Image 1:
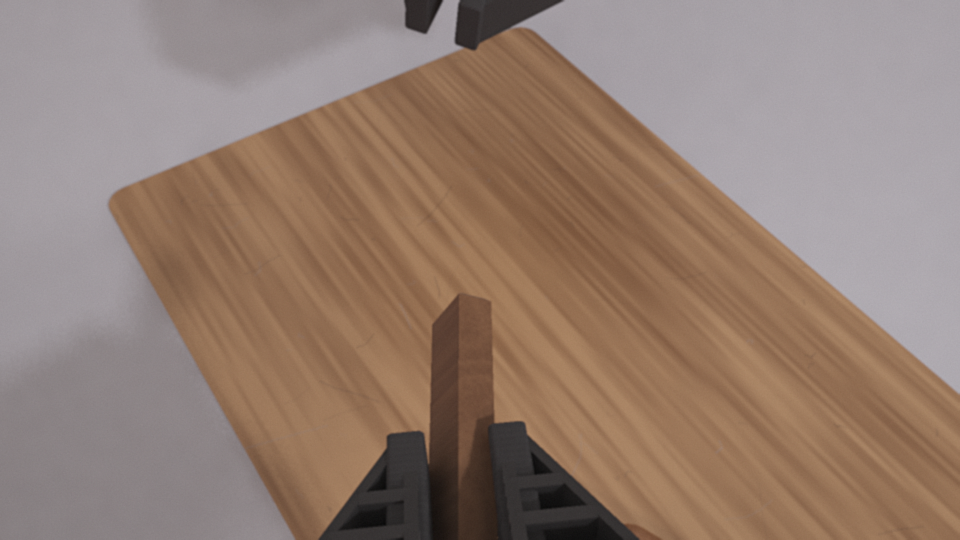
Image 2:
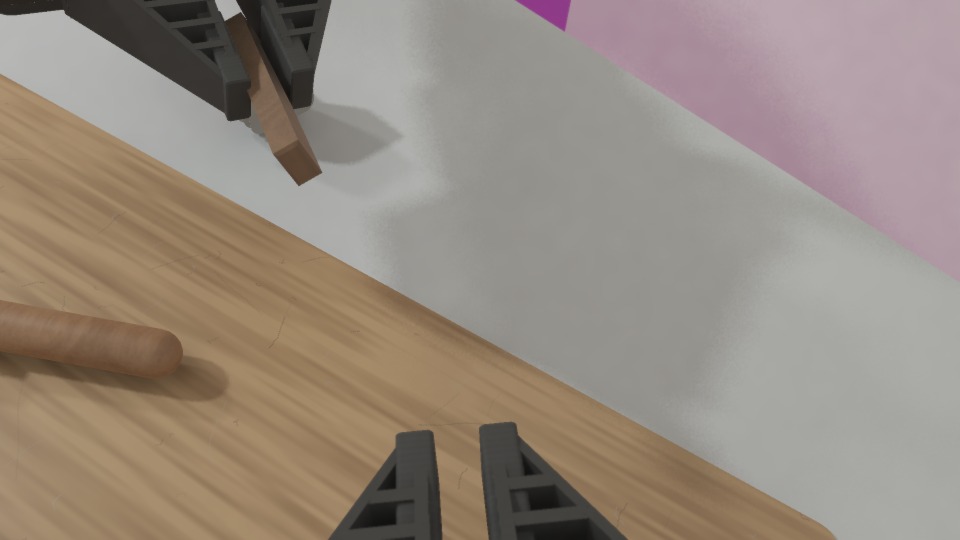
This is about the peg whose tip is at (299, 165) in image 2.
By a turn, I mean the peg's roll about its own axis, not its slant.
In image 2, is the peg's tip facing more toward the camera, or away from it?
toward
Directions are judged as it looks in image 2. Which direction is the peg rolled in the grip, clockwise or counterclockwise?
counterclockwise
